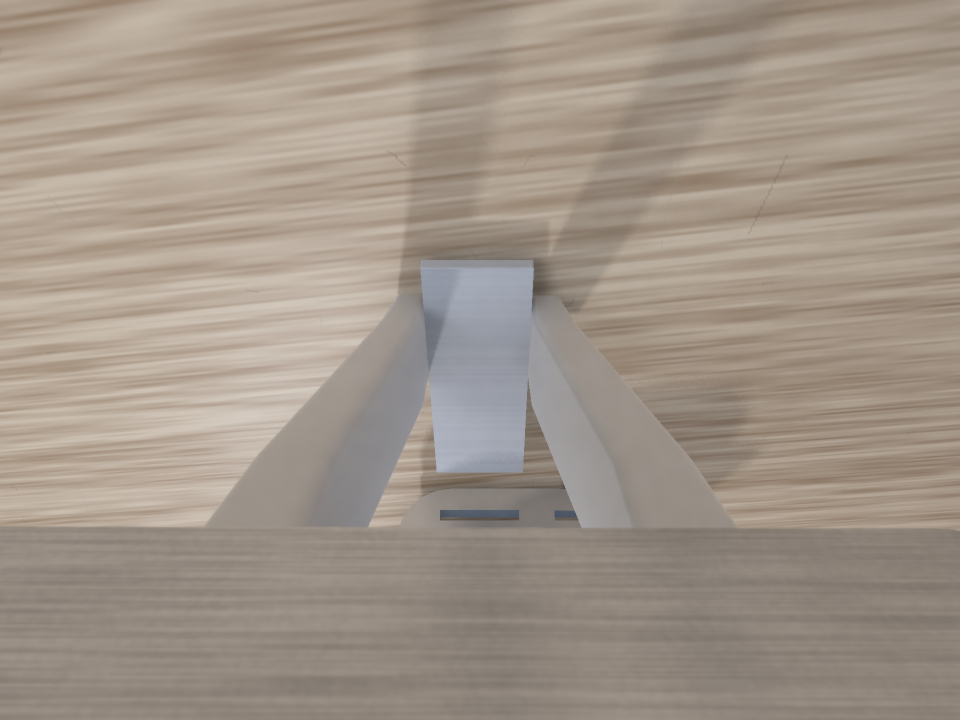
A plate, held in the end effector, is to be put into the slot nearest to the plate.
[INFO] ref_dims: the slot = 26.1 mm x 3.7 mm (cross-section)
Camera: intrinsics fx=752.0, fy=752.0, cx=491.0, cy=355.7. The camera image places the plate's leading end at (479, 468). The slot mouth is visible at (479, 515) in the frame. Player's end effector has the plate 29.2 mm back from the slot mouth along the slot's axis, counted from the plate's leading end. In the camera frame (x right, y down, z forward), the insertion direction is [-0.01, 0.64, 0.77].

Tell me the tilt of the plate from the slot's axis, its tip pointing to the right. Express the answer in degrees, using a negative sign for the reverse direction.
0.4
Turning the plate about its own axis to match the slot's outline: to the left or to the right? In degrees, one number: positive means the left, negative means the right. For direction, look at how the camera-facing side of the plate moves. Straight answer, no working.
0.0
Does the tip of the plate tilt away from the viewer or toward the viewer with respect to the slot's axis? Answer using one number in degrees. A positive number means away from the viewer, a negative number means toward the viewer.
-5.5
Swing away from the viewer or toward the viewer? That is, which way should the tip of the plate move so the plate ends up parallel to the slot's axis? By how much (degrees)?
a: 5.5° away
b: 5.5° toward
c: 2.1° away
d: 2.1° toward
a
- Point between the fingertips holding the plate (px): (478, 339)
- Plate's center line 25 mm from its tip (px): (479, 413)
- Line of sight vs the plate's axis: 36.6°
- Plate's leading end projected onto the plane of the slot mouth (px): (479, 515)
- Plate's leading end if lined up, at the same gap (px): (479, 468)
